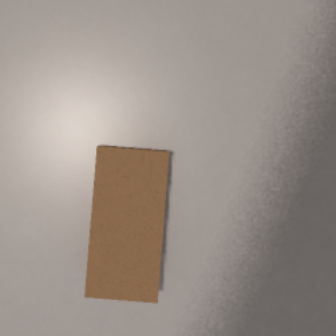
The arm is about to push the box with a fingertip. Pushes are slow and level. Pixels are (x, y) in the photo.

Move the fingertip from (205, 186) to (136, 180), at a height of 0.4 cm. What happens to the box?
It slides, and turns counterclockwise by about 35° (seen from above).
